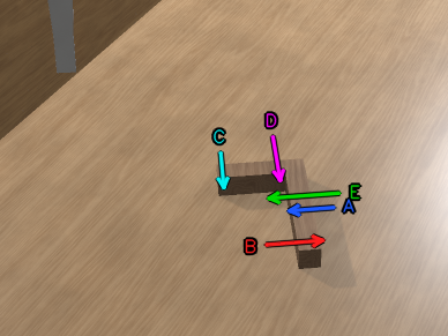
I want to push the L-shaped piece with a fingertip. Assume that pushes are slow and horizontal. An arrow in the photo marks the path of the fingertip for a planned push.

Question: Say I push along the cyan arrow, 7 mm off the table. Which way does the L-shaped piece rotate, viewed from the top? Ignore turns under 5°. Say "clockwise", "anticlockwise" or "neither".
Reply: anticlockwise

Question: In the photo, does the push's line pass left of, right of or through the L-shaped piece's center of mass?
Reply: Left of it

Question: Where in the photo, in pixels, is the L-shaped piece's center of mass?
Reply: [283, 199]

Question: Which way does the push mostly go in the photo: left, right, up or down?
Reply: down

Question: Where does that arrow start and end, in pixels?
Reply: From [220, 152] to [223, 187]
